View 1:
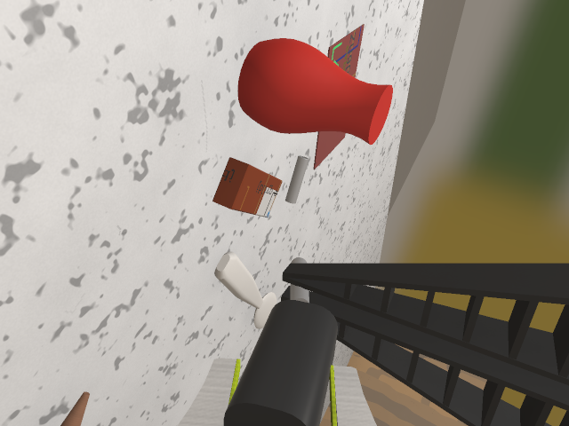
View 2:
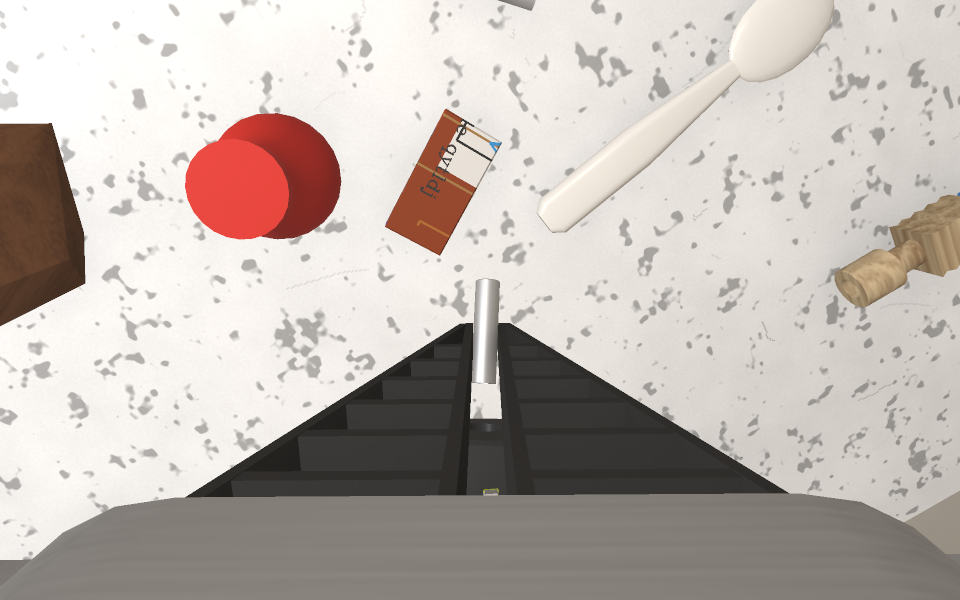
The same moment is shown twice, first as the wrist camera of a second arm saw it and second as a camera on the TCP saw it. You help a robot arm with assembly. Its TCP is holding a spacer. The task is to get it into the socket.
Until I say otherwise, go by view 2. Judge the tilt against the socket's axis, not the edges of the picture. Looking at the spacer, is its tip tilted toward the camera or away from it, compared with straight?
toward

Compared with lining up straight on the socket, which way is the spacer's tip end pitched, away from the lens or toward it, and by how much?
Toward the lens, 13°

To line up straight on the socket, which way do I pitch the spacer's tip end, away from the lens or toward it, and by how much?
Away from the lens, 13°

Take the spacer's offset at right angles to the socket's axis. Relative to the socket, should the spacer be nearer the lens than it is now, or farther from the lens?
Nearer

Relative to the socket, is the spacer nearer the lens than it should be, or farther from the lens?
Farther

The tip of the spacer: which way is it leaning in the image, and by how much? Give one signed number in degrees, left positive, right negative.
2°

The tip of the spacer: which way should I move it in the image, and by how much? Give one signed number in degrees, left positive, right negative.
-2°
